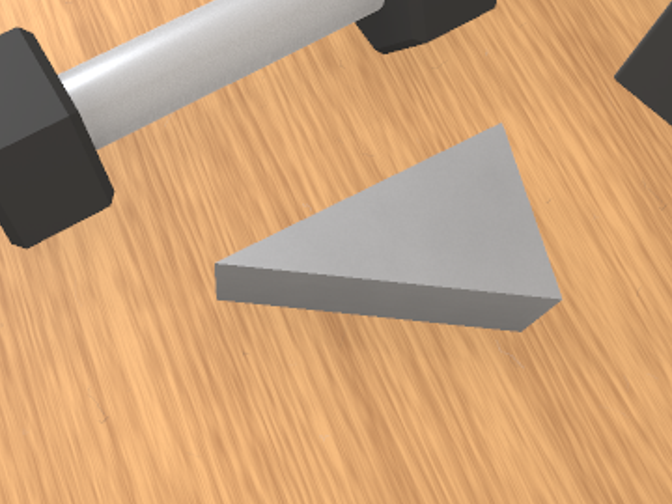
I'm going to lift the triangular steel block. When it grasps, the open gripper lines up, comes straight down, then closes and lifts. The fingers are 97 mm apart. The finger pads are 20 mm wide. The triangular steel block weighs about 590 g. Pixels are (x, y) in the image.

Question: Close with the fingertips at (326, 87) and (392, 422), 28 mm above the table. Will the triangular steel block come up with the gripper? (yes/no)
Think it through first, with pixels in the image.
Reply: Way in: clear.
The fingers overlap it by 5 mm from their tips.
Width at the pads: 29 mm
Once gripped, the pads press on it about 15° from head-on.
Weight: about 590 g
Center of mass: (414, 247), 18 mm horizontally from the middle of where it's gripped
The pads can hold that.
Answer: yes
